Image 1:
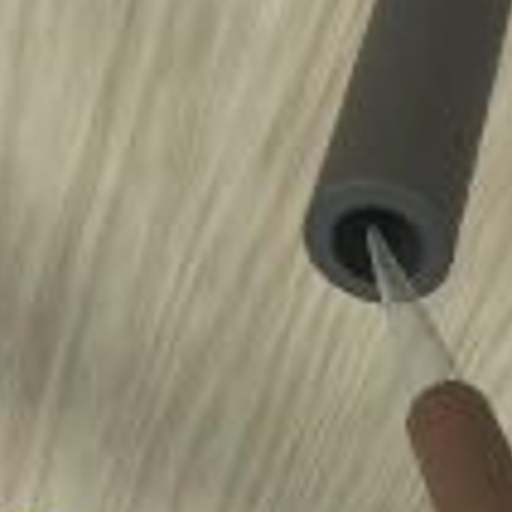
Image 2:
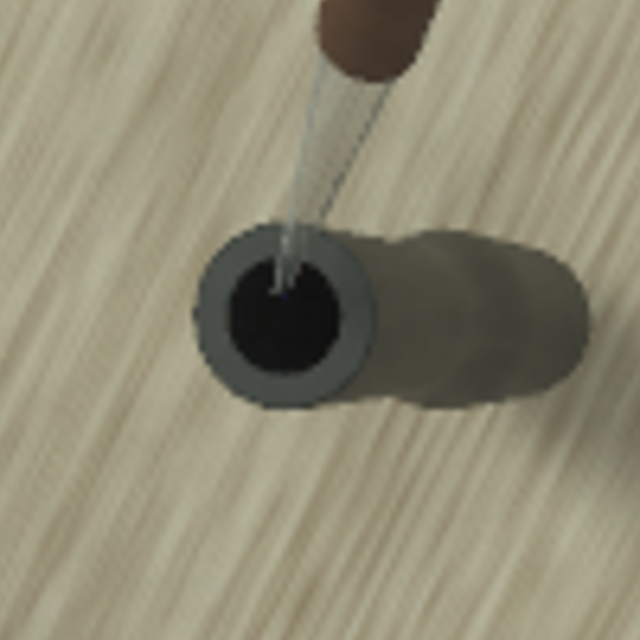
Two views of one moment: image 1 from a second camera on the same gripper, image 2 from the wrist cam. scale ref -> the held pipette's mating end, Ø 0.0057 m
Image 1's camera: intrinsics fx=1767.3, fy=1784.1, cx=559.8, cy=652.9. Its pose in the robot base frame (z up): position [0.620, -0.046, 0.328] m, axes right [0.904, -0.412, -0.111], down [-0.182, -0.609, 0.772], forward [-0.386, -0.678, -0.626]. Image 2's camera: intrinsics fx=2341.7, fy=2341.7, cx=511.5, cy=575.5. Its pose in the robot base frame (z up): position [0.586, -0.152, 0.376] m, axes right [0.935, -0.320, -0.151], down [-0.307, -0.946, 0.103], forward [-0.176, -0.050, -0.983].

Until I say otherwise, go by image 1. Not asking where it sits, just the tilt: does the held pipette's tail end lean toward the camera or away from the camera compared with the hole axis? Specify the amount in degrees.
toward, 25 degrees
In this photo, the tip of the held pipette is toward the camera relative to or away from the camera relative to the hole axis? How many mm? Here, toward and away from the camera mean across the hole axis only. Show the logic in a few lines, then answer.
Image 1: tip at (371, 232), hole at (377, 246)
Image 2: tip at (280, 290), hole at (283, 316)
Let g be the gap along the axis, d the offset away from image 1's camera, and s the offset to the right in image 1
s ≈ -0.9 mm
In image 1 it looks -1.1 mm out along the axis: 0.64 g + 0.77 d = -1.1
In image 2 it looks -2.2 mm across the axis (down is positive): 0.93 d + 0.36 s = -2.2
Solving: g = 0.7 mm, d = -2.0 mm
Answer: toward, 2.0 mm
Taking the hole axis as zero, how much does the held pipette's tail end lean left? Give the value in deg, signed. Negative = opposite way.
-11
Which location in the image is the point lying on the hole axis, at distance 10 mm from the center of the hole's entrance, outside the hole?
(359, 310)
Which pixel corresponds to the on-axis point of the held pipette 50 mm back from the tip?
(451, 426)
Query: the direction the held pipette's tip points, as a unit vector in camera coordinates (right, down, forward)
[-0.21, -0.50, 0.84]
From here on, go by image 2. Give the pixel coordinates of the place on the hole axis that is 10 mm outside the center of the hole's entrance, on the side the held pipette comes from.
(252, 315)
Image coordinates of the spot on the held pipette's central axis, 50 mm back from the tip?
(371, 26)
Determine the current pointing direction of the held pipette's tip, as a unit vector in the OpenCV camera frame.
[-0.21, 0.21, 0.95]
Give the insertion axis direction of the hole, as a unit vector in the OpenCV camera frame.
[0.15, -0.10, 0.98]
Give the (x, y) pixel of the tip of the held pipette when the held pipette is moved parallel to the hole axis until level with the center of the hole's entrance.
(282, 290)
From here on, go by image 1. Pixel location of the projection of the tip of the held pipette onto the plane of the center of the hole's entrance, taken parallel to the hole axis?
(372, 228)
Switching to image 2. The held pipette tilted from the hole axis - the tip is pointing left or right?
left
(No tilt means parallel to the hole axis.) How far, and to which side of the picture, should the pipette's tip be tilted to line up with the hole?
20° to the right
